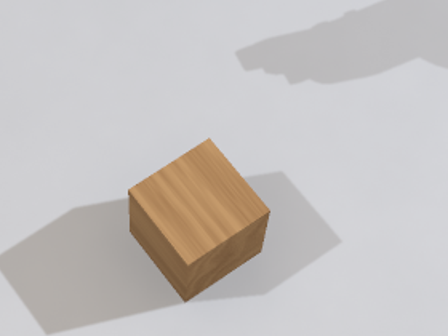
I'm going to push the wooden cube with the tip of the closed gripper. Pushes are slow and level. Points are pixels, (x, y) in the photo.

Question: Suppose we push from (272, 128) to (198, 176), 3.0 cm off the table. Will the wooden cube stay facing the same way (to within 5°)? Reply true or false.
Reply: false

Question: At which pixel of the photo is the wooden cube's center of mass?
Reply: (197, 221)

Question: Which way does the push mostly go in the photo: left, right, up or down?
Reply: left
